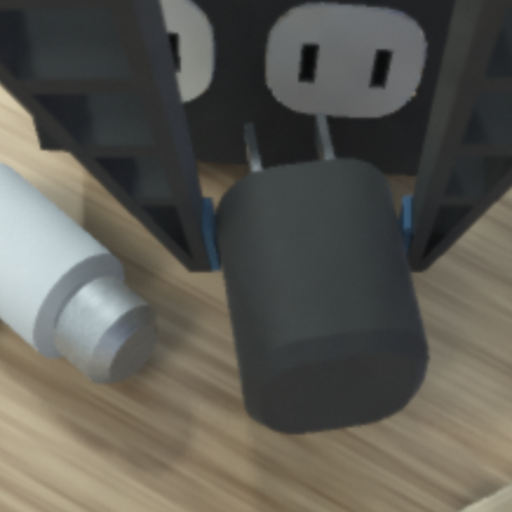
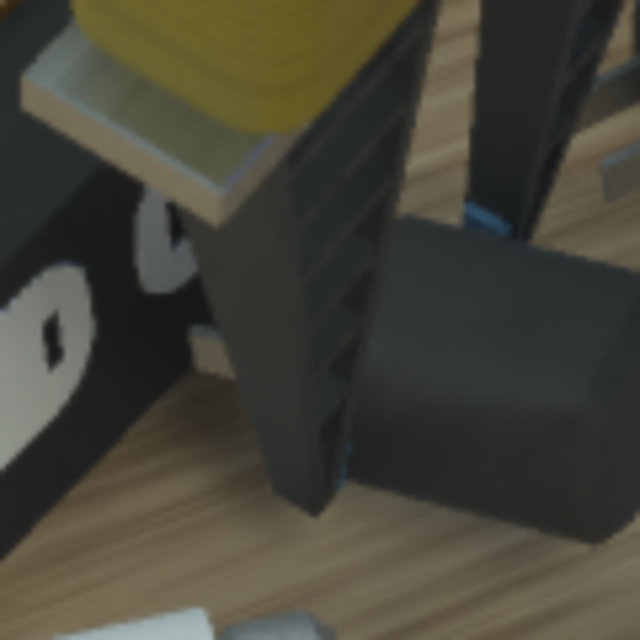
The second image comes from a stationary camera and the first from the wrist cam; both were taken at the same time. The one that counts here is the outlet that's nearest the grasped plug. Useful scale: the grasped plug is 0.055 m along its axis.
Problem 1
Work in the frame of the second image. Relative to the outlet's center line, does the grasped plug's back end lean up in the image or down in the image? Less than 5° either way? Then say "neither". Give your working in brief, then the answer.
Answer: Leading end at [216, 306]
50 mm back along its center line: [610, 407]
If it were straight, that would be at [578, 473]
The difference has a component of 73.4 px up in the image
At about 8.86 px/mm, that's 73.4 / 8.86 = 8.3 mm
Its back end leans asin(8.3 / 50) = 10° that way, so its leading end points down in the image
=> Up
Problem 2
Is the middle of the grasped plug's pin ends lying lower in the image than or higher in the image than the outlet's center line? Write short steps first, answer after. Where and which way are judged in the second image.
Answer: Leading end at [216, 306], outlet at [208, 187]
Gap along the axis ≈ 7.7 mm
Pushed straight in, it lands at [162, 281]
Its miss has a component of 104.7 px down in the image
Scale that way ≈ 8.59 px/mm
Offset = 104.7 / 8.59 = 12.2 mm
=> Lower
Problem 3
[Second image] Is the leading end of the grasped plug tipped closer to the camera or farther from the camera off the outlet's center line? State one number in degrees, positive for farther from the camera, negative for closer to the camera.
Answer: -3
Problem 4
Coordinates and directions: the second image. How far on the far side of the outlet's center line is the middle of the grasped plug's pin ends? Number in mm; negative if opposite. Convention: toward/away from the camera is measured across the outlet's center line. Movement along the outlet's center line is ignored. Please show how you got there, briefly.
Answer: The second image: leading end at [216, 306], outlet at [208, 187]
The first image: leading end at [284, 131], outlet at [344, 66]
Let g be the gap along the axis, d the offset away from the second image's camera, and s the offset downward in the second image
s ≈ 12.2 mm
In the second image it looks 6.5 mm out along the axis: 0.88 g + 0.47 d - 0.01 s = 6.5
In the first image it looks -10.9 mm across the axis (right is positive): 0.5 d - 0.87 s = -10.9
Solving: g = 7.8 mm, d = -0.6 mm
=> -0.6
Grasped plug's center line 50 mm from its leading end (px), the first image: [332, 371]
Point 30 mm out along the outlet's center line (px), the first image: [346, 213]
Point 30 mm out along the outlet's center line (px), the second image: [421, 283]
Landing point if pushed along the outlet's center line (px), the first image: [284, 96]
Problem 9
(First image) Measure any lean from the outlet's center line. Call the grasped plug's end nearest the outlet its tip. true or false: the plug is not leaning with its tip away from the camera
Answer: false
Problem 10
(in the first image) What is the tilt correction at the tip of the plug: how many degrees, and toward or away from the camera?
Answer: 3° toward the camera
